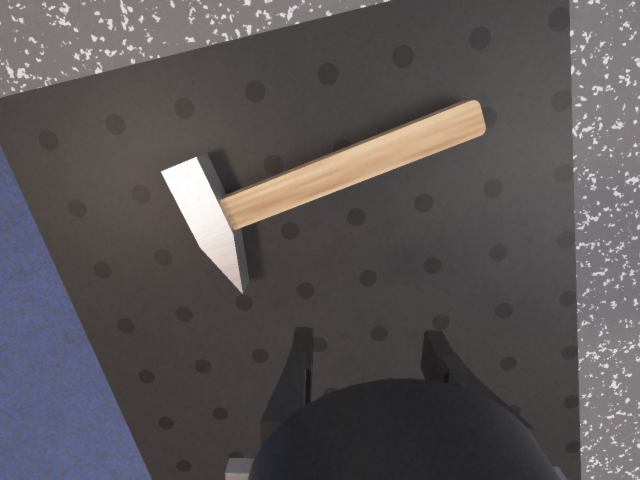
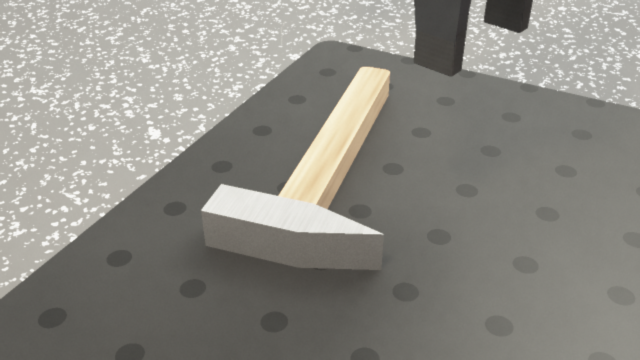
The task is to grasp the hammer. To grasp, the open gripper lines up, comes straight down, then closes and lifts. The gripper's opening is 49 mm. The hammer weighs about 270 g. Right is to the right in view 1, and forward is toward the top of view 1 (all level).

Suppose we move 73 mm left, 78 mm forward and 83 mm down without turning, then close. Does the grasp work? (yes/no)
no

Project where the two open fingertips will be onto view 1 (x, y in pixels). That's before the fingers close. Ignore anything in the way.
[192, 150] and [276, 152]
